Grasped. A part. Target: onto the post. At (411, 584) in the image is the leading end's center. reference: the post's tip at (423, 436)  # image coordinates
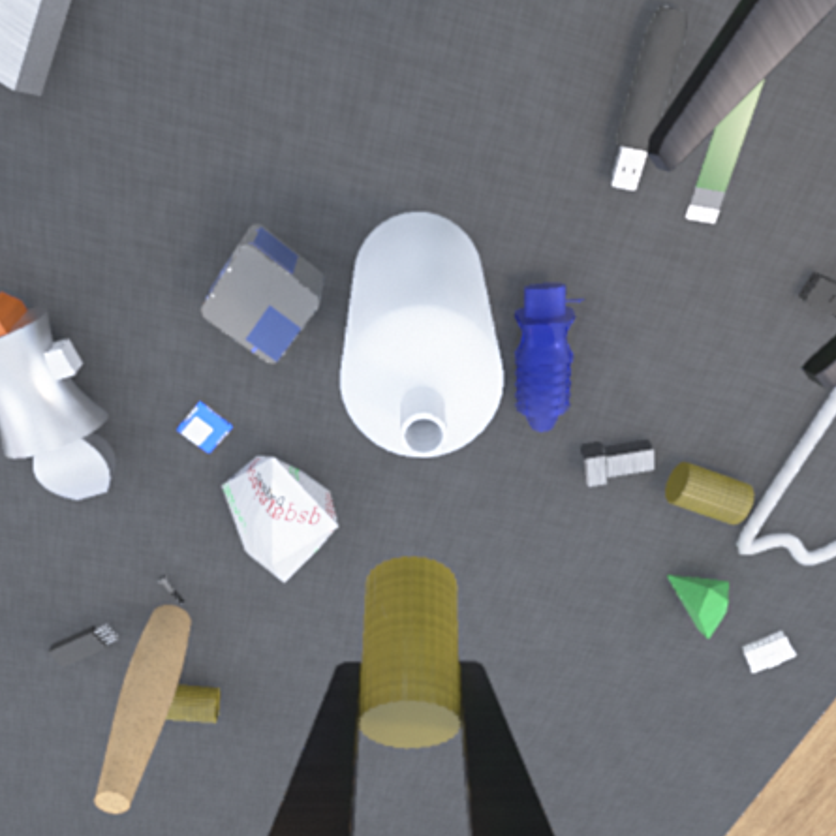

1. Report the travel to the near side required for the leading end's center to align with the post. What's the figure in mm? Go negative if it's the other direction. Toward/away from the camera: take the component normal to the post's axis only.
-2.9
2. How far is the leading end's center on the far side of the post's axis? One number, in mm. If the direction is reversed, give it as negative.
-2.9
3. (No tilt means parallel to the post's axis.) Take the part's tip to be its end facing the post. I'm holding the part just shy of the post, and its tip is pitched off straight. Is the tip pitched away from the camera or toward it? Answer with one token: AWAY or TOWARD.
TOWARD
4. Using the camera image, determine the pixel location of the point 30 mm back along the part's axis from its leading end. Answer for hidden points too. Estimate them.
(409, 717)
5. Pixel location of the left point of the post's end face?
(399, 436)
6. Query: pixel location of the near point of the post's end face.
(423, 414)
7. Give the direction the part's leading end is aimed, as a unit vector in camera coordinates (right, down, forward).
[0.00, -0.82, 0.57]
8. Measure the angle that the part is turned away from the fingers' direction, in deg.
15°
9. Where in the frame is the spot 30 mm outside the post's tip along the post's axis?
(425, 497)
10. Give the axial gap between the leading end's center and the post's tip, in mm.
67.2 mm
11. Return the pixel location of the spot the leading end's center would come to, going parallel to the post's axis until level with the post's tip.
(409, 426)
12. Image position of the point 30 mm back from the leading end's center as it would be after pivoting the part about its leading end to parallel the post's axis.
(412, 690)
